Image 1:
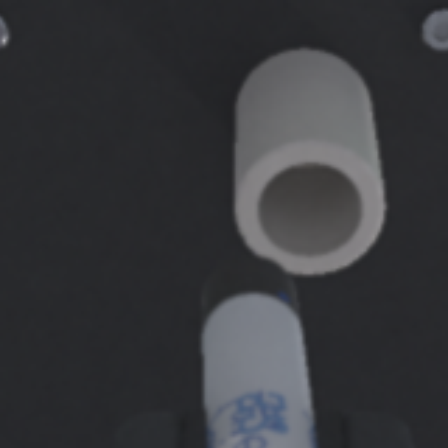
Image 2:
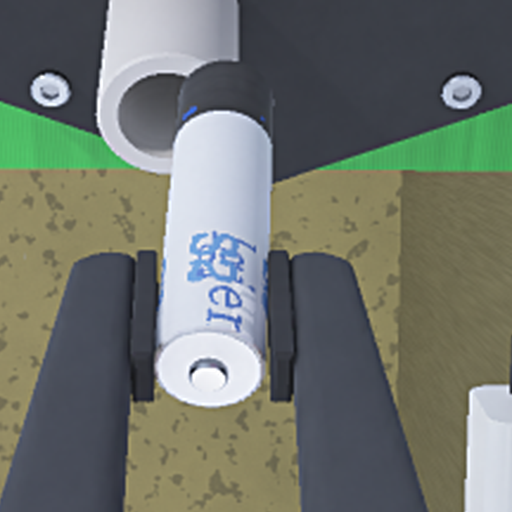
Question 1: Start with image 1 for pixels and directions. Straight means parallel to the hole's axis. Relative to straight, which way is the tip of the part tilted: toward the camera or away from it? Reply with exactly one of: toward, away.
away

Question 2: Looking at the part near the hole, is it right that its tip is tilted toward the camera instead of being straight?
No

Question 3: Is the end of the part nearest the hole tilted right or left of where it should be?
left

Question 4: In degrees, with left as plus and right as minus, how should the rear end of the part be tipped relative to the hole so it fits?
+2°

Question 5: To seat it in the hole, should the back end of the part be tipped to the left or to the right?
left

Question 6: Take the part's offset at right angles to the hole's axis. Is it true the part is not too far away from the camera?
No

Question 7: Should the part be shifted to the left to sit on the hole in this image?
No

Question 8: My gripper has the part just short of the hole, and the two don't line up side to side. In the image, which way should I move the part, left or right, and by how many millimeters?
Right, 7.2 mm

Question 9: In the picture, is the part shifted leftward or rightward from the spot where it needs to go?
It's shifted leftward.
